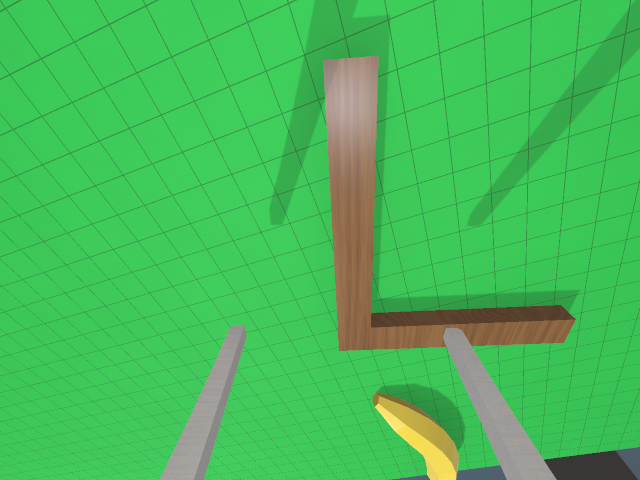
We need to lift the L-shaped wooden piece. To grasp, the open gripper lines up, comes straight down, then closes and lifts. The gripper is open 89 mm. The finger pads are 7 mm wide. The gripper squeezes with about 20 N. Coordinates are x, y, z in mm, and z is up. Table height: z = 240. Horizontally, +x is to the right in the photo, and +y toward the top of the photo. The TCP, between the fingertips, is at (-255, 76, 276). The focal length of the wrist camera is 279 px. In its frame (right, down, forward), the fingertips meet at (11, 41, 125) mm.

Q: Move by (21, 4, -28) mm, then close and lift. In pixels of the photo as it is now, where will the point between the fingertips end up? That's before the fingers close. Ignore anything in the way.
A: (381, 285)

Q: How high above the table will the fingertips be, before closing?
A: 8 mm

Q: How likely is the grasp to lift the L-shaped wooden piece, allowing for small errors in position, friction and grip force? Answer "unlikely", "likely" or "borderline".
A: likely
